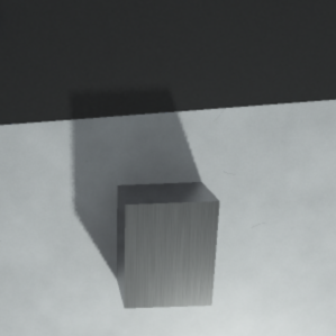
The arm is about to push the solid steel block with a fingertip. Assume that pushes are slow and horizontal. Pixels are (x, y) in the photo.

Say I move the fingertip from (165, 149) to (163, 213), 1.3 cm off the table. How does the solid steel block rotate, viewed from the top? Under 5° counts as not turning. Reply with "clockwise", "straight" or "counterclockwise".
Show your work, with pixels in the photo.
In the photo, it goes mostly down.
The center of mass is at (163, 244). Projected to the push's height, it's at (161, 239).
The push's line passes through the center of mass.
Pushing down, through the center of mass, slides it with almost no turn.
Answer: straight
